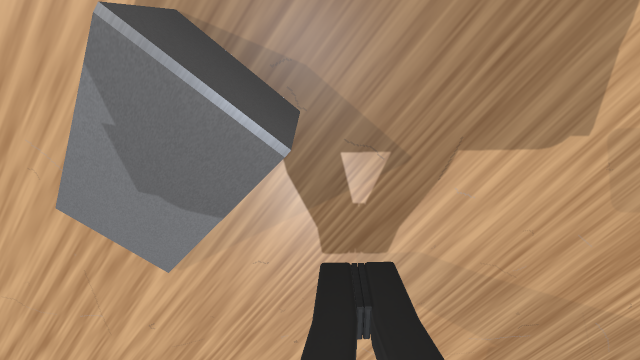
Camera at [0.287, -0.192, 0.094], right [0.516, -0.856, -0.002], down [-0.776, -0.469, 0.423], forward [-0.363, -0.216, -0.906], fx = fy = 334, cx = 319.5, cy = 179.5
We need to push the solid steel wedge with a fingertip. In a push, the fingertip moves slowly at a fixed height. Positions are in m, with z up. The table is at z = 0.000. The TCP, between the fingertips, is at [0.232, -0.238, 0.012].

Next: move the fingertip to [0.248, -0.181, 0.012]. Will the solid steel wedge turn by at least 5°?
Yes.

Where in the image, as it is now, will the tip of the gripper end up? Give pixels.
[205, 144]
